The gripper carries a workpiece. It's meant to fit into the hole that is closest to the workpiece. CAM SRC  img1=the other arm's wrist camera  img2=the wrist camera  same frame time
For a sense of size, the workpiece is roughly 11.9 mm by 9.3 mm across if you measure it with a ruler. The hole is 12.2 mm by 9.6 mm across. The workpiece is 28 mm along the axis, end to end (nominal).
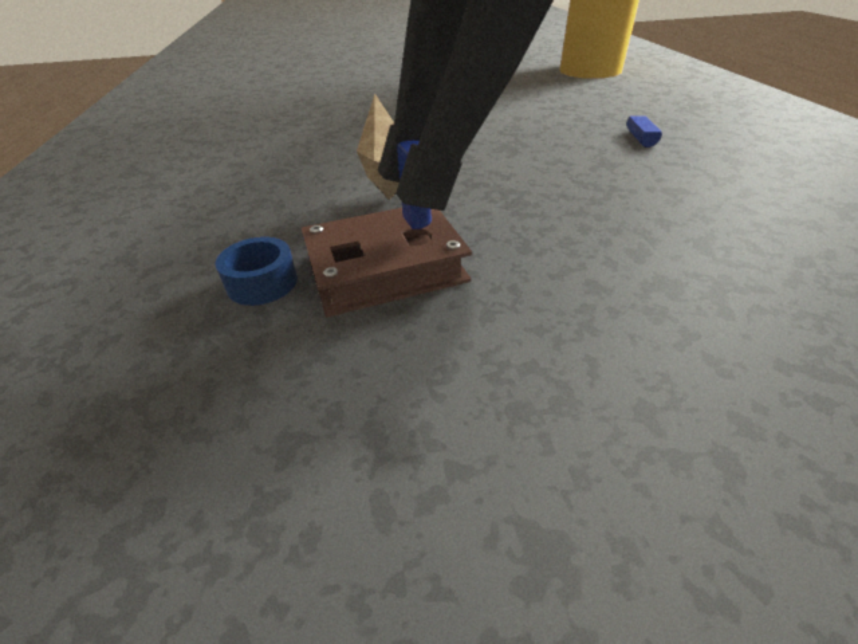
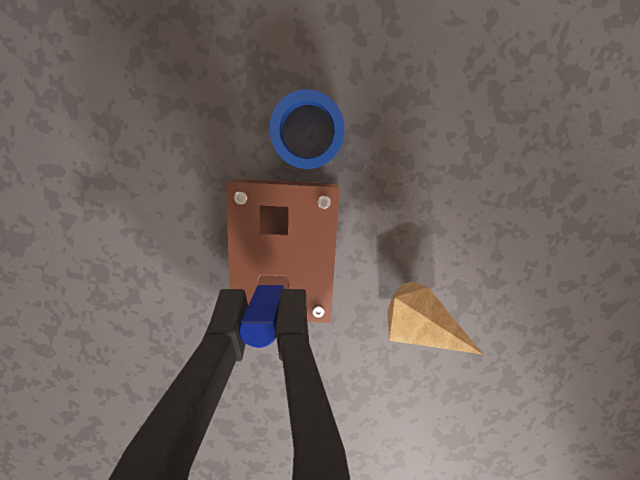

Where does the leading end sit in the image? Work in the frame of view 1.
(415, 222)
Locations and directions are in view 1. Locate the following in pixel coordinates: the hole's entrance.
(414, 236)
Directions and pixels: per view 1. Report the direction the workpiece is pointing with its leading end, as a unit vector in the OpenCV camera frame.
[0.03, 0.74, 0.67]
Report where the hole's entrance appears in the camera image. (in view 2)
(273, 284)
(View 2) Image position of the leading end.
(270, 292)
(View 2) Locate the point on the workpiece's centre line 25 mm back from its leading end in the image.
(259, 326)
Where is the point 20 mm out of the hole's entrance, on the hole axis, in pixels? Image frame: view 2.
(265, 307)
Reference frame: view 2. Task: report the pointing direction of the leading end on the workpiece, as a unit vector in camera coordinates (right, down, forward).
[0.00, -0.28, 0.96]
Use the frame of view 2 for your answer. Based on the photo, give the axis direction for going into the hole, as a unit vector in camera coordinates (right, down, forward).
[0.00, -0.28, 0.96]
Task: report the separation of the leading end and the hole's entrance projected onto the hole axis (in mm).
6 mm
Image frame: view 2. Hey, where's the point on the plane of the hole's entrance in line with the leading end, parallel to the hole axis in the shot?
(273, 286)
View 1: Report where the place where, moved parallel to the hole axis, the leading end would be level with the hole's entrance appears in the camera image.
(416, 236)
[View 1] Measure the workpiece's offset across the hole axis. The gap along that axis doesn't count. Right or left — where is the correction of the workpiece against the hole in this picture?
Left
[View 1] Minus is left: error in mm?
1 mm
